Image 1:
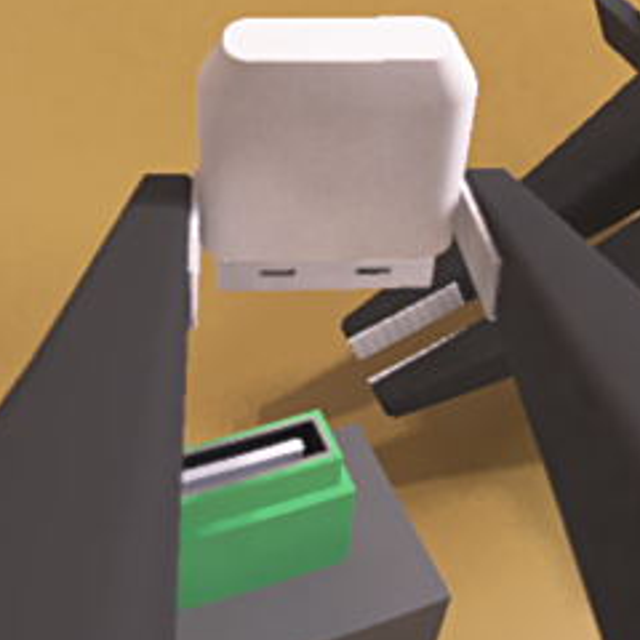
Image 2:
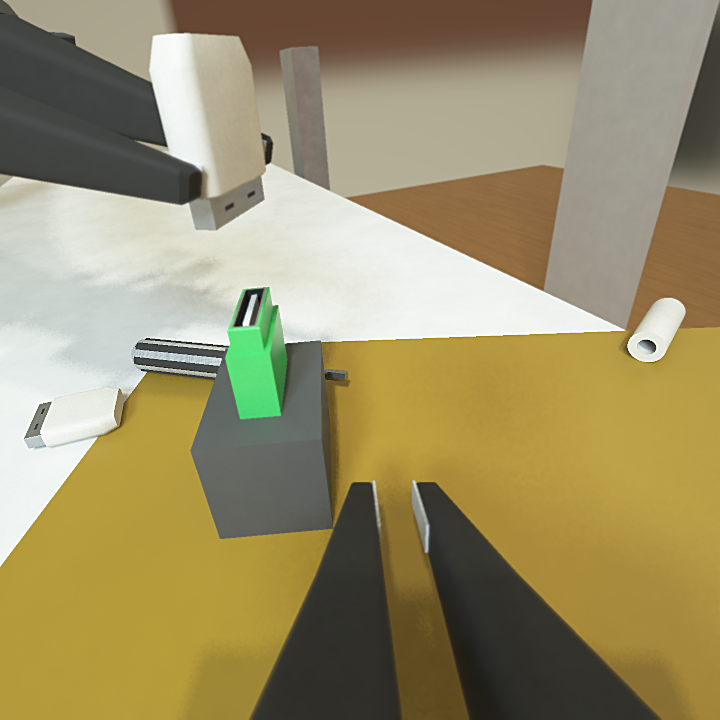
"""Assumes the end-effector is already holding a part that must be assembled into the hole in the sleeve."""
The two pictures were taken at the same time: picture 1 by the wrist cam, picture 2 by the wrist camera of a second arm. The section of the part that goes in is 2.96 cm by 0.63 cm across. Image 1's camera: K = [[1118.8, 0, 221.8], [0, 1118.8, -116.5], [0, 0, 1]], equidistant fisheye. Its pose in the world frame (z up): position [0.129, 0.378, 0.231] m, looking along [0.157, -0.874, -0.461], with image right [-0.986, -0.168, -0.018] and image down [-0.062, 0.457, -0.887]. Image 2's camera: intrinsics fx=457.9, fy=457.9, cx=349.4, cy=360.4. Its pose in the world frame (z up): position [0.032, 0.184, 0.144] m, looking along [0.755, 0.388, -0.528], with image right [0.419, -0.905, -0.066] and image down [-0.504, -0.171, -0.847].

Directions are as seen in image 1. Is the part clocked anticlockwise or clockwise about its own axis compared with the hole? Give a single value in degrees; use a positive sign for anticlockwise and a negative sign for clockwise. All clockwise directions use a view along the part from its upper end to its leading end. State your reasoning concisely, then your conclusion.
Across its leading end, its midline runs from x=216, y=275 to x=427, y=271
Matched to the hole, that would run from x=221, y=300 to x=417, y=248
So it's rolled about 18° clockwise
Answer: -18
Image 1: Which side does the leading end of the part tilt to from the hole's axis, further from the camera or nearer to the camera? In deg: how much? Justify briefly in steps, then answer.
Leading end at x=322, y=274
30 mm back along its center line: x=335, y=106
If it were straight, that would be at x=331, y=109
The difference has a component of 3.0 px further from the camera
At about 5.08 px/mm, that's 3.0 / 5.08 = 0.6 mm
Its upper end leans asin(0.6 / 30) = 1° that way, so its leading end points nearer to the camera
Answer: Nearer, 1°
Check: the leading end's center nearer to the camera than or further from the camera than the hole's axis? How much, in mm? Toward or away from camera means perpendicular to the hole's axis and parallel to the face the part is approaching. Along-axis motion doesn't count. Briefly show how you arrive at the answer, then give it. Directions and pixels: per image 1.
Image 1: leading end at x=322, y=274, hole at x=229, y=461
Image 2: leading end at x=233, y=213, hole at x=249, y=306
Let g be the gap along the axis, d the offset away from image 1's camera, and s the offset to the right in image 1
s ≈ 13.0 mm
In image 1 it looks 25.9 mm out along the axis: 0.54 g + 0.84 d - 0.06 s = 25.9
In image 2 it looks 25.8 mm out along the axis: 0.92 g - 0.22 d - 0.34 s = 25.8
Solving: g = 35.1 mm, d = 9.2 mm
Answer: Further, 9.2 mm
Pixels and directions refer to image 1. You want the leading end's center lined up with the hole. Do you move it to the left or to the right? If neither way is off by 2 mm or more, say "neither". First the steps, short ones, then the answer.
Leading end at x=322, y=274, hole at x=229, y=461
Gap along the axis ≈ 35.1 mm
Pushed straight in, it lands at x=313, y=417
Its miss has a component of 82.3 px to the right
Scale that way ≈ 6.34 px/mm
Offset = 82.3 / 6.34 = 13.0 mm
Answer: Left
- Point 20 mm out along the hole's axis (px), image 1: x=228, y=387
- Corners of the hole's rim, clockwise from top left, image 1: x=130, y=469, x=312, y=418, x=328, y=451, x=142, y=504
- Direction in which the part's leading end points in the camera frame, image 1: [0.00, 0.90, 0.44]
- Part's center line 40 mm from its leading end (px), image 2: x=199, y=37
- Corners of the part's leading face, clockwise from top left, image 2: x=194, y=230, x=246, y=199, x=265, y=200, x=216, y=230
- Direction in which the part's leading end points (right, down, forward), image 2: [0.05, 0.84, 0.55]
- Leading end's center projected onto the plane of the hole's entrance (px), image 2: x=255, y=325
